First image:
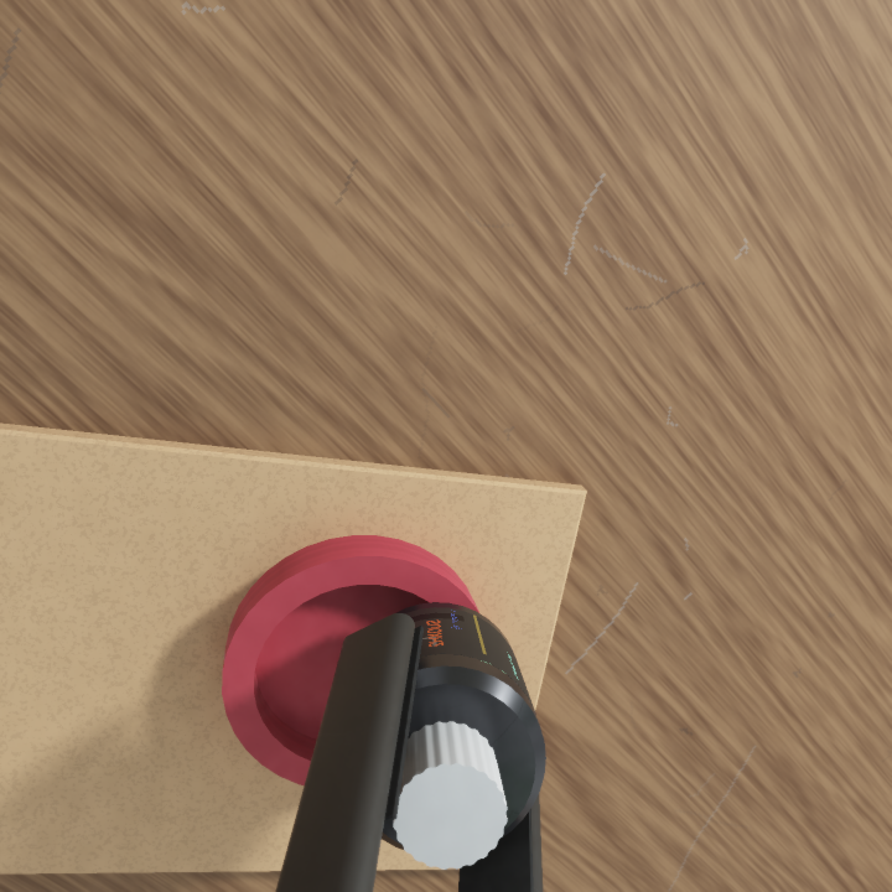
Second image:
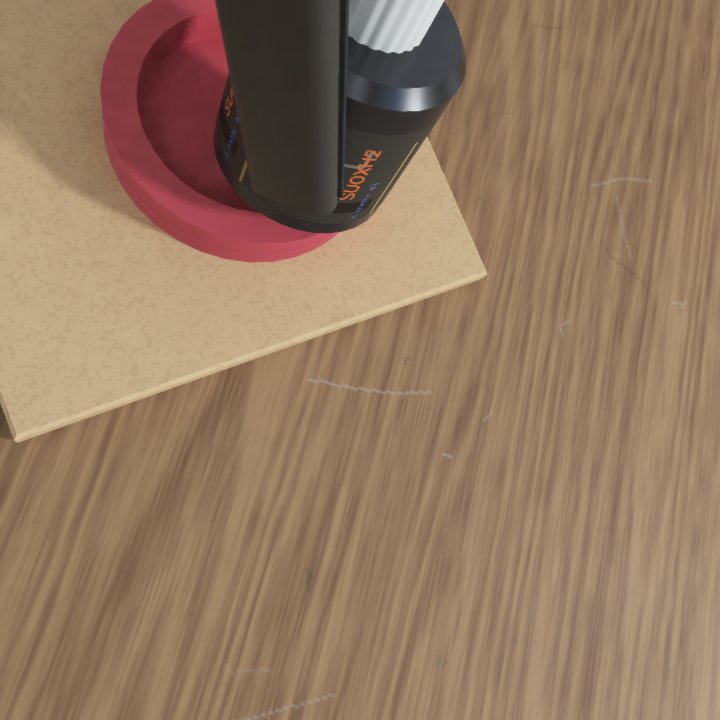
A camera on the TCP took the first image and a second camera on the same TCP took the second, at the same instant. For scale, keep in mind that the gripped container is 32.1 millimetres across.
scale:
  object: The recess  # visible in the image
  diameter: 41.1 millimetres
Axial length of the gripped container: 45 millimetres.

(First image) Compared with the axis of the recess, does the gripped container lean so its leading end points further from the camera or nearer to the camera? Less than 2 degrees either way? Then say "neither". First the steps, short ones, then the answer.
If it were straight, the gripped container would be seen about 35° from end-on
It's seen about 25° from end-on
Its rear end leans 35 - 25 = 10° nearer to the camera, so its leading end points further from the camera
Final answer: further

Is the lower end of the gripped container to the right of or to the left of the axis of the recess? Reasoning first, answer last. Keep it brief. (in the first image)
Leading end at (435, 677), recess at (361, 679)
Gap along the axis ≈ 3.0 mm
Pushed straight in, it lands at (432, 669)
Its miss has a component of 71.7 px to the right
Scale that way ≈ 5.13 px/mm
Offset = 71.7 / 5.13 = 14.0 mm
Final answer: right

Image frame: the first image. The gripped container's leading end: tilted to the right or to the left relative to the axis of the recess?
right
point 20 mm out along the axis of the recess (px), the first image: (371, 745)
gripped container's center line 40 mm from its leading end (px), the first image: (448, 796)
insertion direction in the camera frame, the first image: [-0.19, -0.30, 0.94]
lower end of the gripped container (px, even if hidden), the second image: (300, 164)
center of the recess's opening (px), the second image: (253, 108)
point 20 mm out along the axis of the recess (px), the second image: (275, 35)
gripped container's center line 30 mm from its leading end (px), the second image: (363, 26)
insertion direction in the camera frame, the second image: [-0.32, 0.21, 0.92]
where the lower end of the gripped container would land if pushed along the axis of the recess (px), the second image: (296, 172)
